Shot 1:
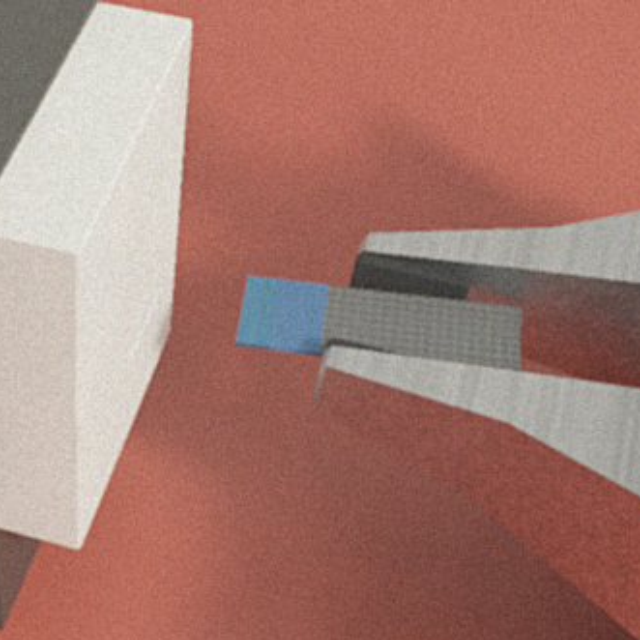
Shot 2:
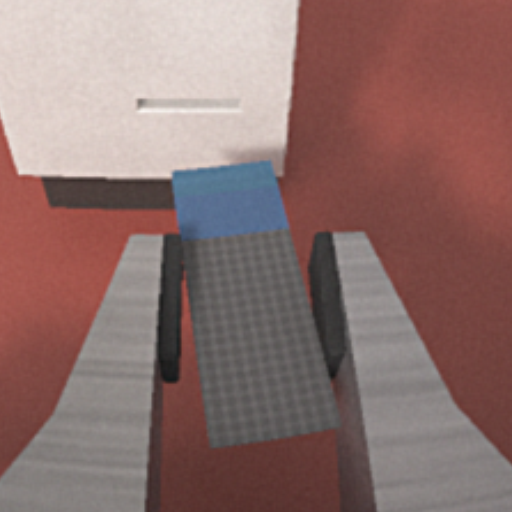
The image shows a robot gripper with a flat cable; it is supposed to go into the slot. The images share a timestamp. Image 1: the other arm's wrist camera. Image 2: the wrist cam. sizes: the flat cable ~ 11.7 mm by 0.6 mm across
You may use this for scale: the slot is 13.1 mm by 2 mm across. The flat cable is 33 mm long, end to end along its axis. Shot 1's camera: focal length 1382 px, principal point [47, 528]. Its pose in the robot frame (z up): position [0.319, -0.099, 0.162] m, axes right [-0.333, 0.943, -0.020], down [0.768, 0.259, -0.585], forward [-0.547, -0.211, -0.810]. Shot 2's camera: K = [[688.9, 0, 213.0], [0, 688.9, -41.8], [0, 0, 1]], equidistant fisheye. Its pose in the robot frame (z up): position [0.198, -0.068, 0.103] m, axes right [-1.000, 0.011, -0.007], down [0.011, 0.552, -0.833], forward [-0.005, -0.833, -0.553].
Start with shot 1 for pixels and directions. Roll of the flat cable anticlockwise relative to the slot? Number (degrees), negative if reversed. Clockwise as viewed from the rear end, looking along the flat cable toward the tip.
0

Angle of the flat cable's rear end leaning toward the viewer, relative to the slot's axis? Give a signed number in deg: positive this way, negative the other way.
-4

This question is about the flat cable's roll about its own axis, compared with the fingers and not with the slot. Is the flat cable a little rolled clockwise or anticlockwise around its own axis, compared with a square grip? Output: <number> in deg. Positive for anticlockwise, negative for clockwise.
0

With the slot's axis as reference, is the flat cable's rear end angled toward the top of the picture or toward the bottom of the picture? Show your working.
Tip at [241, 310]
30 mm back along its center line: [491, 339]
If it were straight, that would be at [487, 366]
The difference has a component of 28.1 px toward the top of the picture
At about 8.55 px/mm, that's 28.1 / 8.55 = 3.3 mm
Its rear end leans asin(3.3 / 30) = 6° that way, so its tip points toward the bottom of the picture
=> Up

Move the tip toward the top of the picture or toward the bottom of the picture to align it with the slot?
Down

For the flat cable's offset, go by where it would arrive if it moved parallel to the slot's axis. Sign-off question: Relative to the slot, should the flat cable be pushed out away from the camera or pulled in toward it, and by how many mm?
In toward the camera, 2.1 mm
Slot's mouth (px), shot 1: [146, 316]
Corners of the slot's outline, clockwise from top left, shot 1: [162, 275], [161, 286], [130, 359], [130, 347]
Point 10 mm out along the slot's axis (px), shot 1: [224, 334]
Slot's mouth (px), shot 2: [189, 105]
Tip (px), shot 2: [221, 167]
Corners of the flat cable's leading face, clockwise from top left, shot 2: [171, 170], [270, 159], [270, 163], [171, 174]
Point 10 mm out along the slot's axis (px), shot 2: [188, 165]
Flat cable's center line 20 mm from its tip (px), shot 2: [251, 315]
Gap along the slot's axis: 11.1 mm
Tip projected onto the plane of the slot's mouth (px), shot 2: [219, 100]
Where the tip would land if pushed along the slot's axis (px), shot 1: [155, 290]
